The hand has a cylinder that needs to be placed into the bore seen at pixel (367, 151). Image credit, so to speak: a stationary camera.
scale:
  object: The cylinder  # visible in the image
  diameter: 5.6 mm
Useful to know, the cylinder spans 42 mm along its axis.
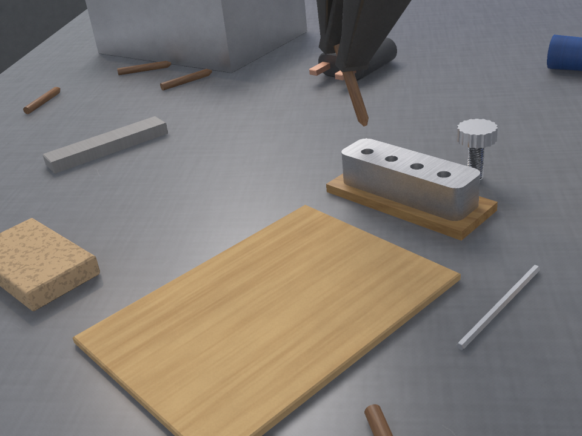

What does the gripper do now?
Tilt the cylinder's back end 15 degrees right and 23 degrees toward the camera, pivoting on its tip. Shift the cylinder 9.9 mm toward the camera. Then slide it straight in.
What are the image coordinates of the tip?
[365, 125]
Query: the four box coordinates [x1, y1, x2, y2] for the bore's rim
[360, 148, 373, 154]
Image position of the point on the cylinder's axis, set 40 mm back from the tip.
[340, 48]
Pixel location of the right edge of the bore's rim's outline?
[373, 151]
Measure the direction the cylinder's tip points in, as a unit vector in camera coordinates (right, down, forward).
[0.32, 0.94, 0.11]
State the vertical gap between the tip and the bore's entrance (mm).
9.3 mm
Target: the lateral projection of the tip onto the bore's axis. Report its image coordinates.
[366, 134]
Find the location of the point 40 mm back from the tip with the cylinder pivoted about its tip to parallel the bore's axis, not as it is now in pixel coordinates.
[361, 47]
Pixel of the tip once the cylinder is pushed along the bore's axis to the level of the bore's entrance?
[366, 142]
